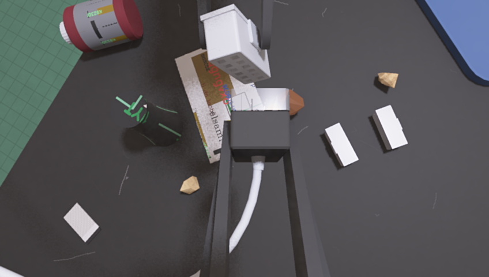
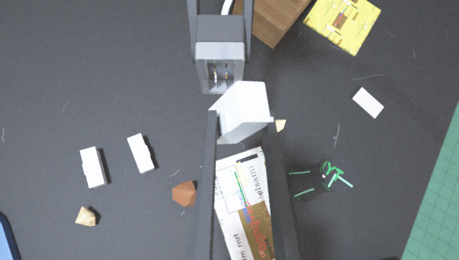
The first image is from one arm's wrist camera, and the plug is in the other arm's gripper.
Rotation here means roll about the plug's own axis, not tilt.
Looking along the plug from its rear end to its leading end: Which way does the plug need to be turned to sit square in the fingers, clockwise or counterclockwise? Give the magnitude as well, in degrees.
counterclockwise, 22.6 deg
